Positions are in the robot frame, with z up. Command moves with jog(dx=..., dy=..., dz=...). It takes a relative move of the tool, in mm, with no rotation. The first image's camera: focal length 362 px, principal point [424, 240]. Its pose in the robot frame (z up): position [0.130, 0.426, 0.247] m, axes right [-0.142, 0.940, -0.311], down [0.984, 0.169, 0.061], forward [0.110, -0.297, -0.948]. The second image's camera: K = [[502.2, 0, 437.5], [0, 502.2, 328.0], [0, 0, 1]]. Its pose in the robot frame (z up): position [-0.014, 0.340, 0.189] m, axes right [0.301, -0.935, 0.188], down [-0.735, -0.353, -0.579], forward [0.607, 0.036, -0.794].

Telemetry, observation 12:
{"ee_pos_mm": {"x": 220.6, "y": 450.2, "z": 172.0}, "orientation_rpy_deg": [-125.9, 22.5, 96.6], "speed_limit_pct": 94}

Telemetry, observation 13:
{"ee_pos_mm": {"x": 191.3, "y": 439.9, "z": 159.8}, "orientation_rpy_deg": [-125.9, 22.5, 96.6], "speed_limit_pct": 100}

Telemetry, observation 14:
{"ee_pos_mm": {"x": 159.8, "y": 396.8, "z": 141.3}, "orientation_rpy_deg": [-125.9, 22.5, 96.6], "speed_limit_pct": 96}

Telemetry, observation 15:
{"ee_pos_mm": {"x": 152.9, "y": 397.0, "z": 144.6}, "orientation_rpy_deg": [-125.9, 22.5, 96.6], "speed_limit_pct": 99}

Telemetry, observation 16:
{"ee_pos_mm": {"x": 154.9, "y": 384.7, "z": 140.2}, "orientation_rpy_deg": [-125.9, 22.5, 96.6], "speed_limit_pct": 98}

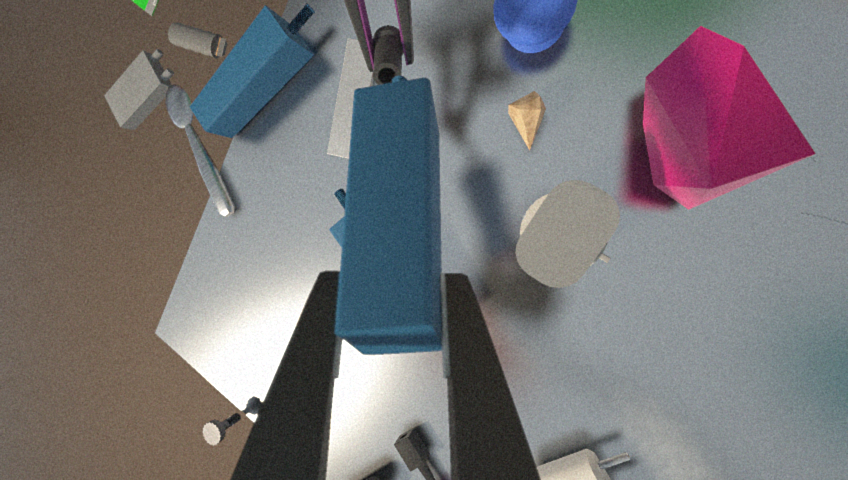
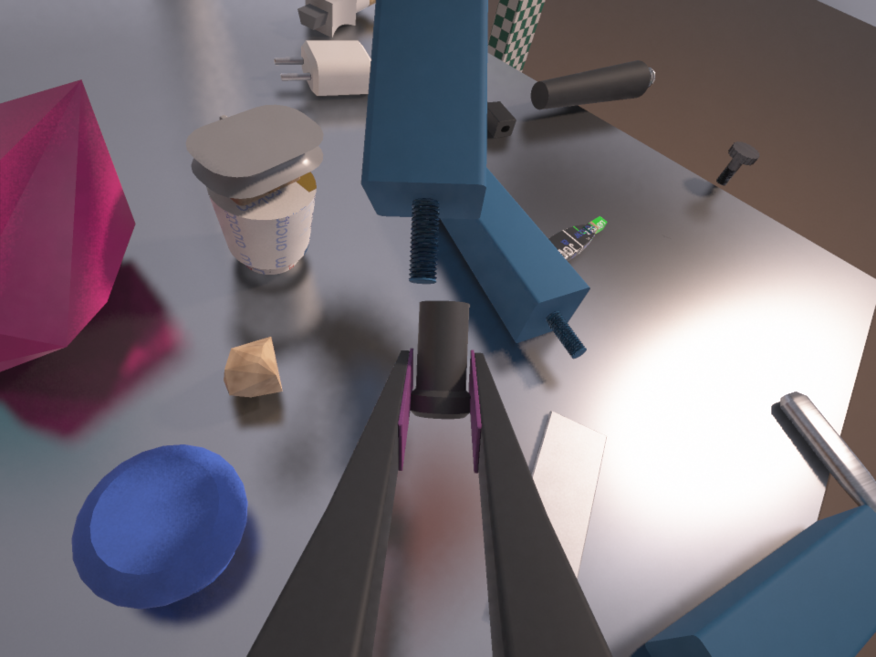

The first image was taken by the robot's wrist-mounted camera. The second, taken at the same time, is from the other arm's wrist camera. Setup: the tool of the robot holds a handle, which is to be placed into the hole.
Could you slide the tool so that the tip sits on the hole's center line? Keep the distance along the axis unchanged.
jog(dx=1.3, dy=-5.9, dz=1.6)
